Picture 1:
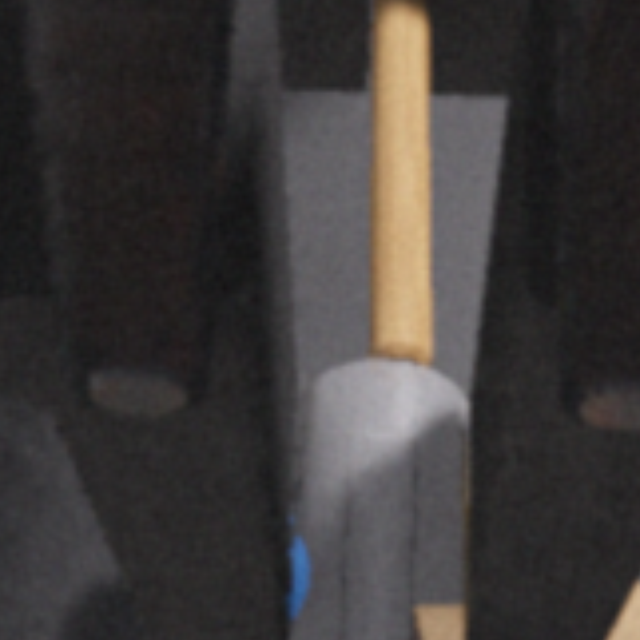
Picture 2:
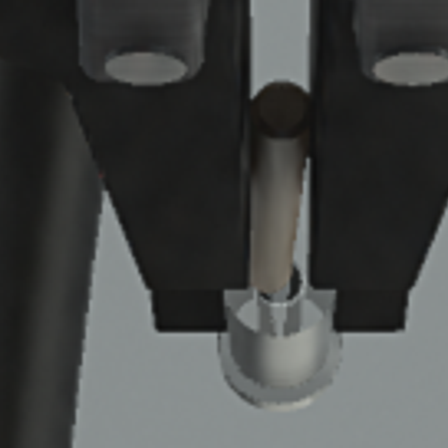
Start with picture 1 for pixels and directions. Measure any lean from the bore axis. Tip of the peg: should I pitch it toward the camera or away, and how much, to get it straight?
Away, 5°

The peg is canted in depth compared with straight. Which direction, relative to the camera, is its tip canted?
Toward the camera

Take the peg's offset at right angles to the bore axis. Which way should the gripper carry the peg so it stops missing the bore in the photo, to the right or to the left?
It should carry it to the left.

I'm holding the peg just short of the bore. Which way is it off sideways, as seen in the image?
Right.

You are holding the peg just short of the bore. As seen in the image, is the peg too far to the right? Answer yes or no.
Yes
